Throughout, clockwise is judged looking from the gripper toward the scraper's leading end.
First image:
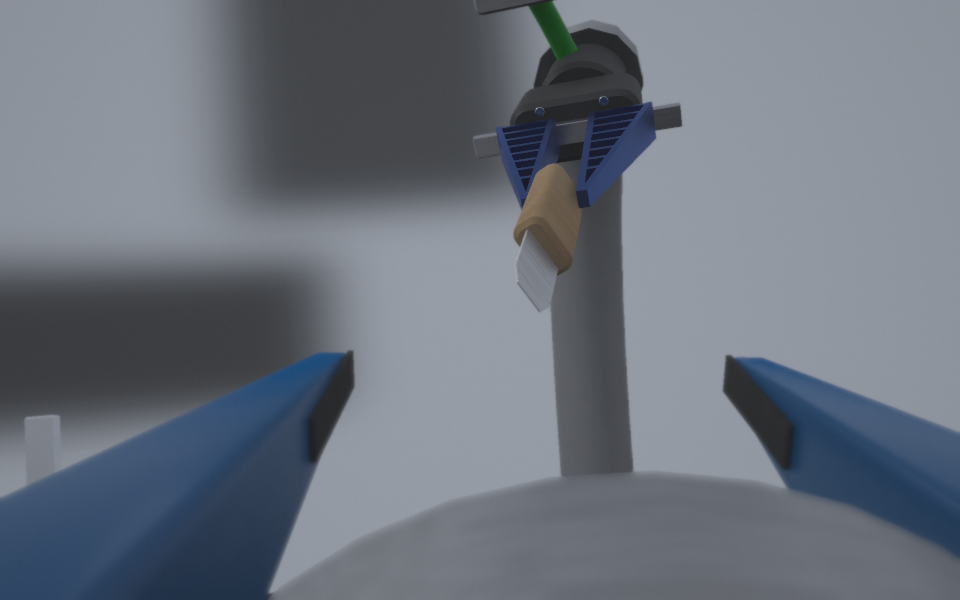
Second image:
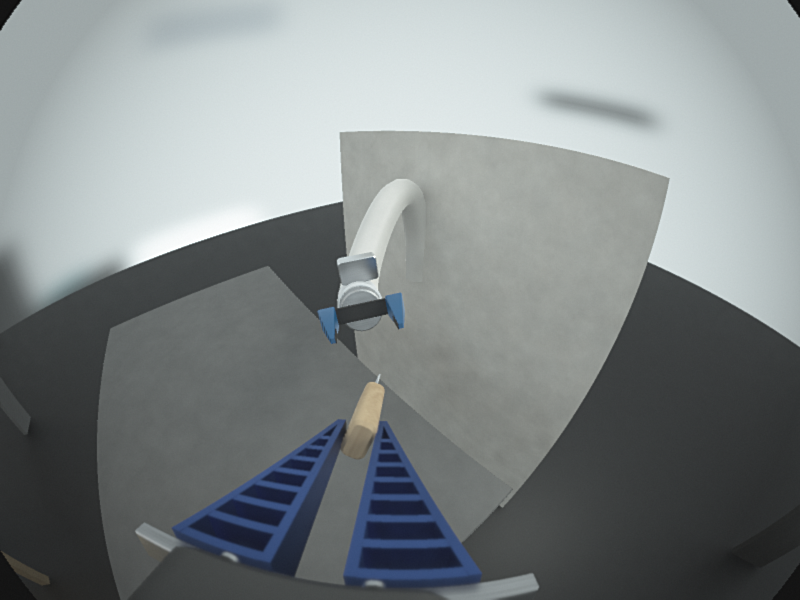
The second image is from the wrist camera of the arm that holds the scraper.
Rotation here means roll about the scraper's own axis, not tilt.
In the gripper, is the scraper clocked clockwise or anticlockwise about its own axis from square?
clockwise
